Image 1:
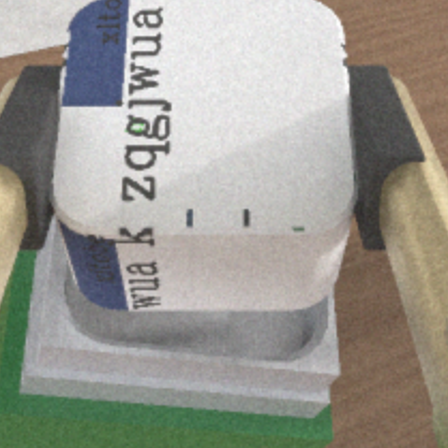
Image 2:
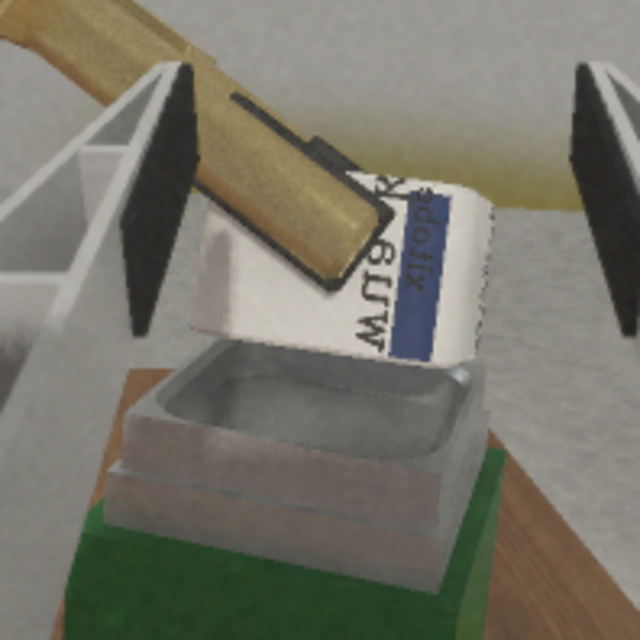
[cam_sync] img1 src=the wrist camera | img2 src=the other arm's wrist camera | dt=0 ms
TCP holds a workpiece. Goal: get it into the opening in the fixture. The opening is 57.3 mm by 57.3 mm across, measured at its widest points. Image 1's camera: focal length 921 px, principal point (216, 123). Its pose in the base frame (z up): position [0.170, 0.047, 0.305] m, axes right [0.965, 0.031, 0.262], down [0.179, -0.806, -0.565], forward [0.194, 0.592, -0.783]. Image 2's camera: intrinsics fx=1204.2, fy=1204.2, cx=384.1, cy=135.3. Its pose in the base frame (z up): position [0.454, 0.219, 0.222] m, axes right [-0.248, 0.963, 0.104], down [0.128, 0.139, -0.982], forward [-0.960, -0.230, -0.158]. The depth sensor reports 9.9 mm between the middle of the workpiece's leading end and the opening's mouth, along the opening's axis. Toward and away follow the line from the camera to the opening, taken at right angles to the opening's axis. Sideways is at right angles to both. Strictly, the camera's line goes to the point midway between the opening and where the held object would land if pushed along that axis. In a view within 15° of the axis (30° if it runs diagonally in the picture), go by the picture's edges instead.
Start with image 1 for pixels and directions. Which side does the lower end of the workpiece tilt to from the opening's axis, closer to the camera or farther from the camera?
farther
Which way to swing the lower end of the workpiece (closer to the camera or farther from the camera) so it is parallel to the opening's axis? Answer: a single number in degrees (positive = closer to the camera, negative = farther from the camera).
8
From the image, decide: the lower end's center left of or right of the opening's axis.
left
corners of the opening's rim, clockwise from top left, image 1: (83, 107), (307, 142), (323, 357), (60, 331)
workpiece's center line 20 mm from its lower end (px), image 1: (205, 145)
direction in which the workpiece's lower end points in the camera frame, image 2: [-0.13, 0.99, -0.11]
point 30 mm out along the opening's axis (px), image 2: (336, 254)
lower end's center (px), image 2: (340, 344)
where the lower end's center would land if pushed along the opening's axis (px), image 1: (195, 215)
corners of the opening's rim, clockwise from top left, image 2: (148, 409), (241, 327), (470, 367), (427, 462)
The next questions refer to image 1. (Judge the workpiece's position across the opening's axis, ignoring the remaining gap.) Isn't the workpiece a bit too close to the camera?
No
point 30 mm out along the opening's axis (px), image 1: (233, 156)
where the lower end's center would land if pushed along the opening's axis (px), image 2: (336, 387)
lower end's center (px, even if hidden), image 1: (205, 193)
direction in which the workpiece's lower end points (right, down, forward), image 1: [0.00, 0.56, 0.83]
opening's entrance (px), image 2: (322, 386)
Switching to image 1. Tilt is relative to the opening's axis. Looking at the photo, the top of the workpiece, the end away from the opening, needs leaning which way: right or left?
right
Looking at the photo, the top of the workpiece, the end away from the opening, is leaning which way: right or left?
left
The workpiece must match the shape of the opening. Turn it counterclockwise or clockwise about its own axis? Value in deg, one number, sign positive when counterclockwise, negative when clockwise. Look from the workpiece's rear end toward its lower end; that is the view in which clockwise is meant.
0
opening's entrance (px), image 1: (197, 226)
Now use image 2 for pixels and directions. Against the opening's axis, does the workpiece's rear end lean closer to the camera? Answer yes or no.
no
